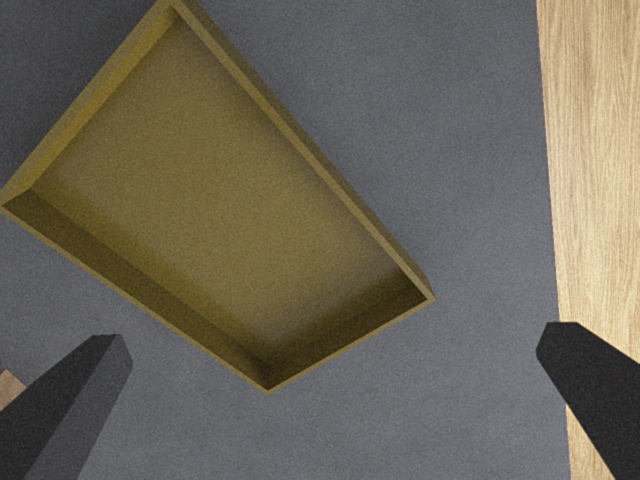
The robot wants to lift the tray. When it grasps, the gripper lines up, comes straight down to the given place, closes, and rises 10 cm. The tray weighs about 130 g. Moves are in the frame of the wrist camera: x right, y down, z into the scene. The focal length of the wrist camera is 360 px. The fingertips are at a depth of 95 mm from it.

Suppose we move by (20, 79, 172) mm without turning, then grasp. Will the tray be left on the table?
Yes.

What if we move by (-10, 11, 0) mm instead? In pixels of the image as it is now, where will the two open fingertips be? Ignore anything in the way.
(88, 389) and (502, 378)

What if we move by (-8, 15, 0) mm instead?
(95, 405) and (508, 393)

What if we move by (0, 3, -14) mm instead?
(94, 379) and (578, 365)

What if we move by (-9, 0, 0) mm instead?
(94, 348) and (508, 336)

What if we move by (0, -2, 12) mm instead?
(149, 330) and (515, 320)

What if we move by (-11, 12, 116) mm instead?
(213, 309) and (399, 304)
